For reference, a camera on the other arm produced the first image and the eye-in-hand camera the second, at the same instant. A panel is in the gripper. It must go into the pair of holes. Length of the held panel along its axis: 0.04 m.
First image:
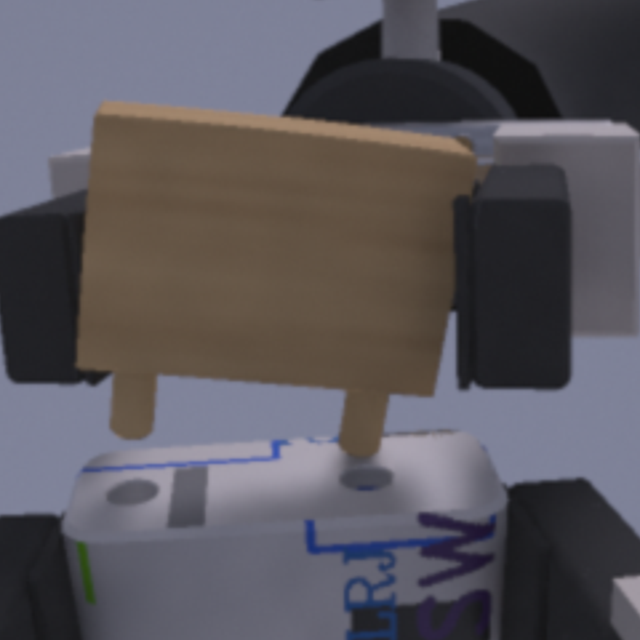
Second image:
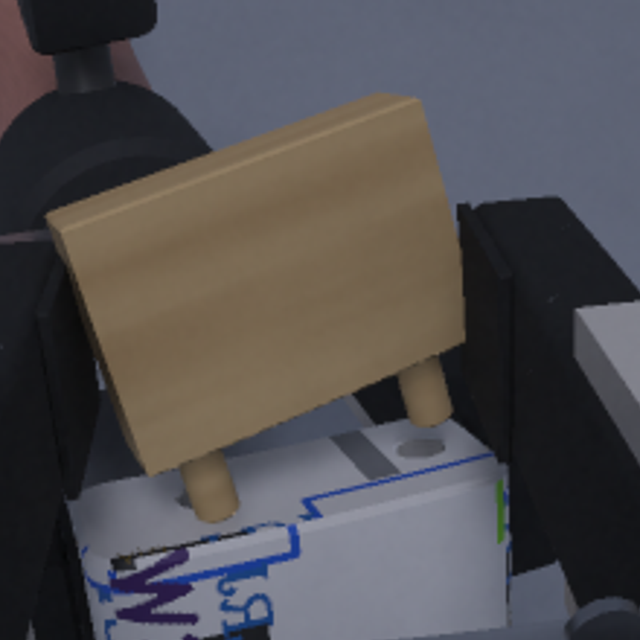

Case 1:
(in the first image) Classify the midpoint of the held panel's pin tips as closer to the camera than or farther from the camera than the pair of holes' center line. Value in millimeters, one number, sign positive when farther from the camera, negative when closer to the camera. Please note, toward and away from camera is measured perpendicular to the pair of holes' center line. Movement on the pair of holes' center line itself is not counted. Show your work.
The first image: leading end at (245, 441), pair of holes at (248, 484)
The second image: leading end at (328, 466), pair of holes at (314, 472)
Let g be the gap along the axis, d the offset away from the first image's camera, and s the offset to the right in the first image
s ≈ 0.0 mm
In the first image it looks 5.4 mm out along the axis: 0.89 g + 0.46 d = 5.4
In the second image it looks 0.5 mm out along the axis: 0.9 g - 0.41 d - 0.13 s = 0.5
Solving: g = 3.1 mm, d = 5.7 mm
=> +5.7

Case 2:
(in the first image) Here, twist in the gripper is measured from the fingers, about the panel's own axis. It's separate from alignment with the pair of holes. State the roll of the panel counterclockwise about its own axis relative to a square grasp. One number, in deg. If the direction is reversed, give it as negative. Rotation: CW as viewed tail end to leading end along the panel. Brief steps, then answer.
Across its leading end, its midline runs from (110, 431) to (378, 451)
Square in the fingers, that would run from (119, 413) to (378, 470)
So it's rolled about 18° counterclockwise
=> +18

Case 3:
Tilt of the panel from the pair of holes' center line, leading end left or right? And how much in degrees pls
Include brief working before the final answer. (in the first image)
Leading end at (245, 441)
30 mm back along its center line: (274, 208)
If it were straight, that would be at (227, 206)
The difference has a component of 47.4 px right
At about 8.68 px/mm, that's 47.4 / 8.68 = 5.5 mm
Its tail end leans asin(5.5 / 30) = 11° that way, so its leading end points left
=> left, 11°

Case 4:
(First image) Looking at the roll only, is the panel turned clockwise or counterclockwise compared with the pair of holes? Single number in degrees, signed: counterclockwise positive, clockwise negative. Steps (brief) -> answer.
Across its leading end, its midline runs from (110, 431) to (378, 451)
Matched to the pair of holes, that would run from (110, 427) to (379, 455)
So it's rolled about 3° counterclockwise
=> +3

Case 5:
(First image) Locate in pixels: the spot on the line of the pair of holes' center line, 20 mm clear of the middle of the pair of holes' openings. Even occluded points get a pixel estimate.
(236, 329)

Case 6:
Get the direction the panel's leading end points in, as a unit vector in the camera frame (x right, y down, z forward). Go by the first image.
[-0.12, 0.90, 0.42]

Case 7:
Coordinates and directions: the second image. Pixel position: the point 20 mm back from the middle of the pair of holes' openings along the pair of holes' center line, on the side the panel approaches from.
(299, 322)

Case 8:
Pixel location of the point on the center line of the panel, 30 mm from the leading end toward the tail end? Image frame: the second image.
(257, 237)

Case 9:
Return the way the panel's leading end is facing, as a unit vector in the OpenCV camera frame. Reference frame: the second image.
[0.29, 0.94, 0.19]

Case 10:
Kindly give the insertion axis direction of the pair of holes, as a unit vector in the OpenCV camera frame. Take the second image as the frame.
[0.12, 0.98, 0.17]

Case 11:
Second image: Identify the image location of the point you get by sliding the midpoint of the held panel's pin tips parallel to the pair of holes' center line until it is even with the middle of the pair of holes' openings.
(330, 489)

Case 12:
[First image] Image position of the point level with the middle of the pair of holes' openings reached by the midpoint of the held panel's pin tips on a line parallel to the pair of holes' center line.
(247, 464)
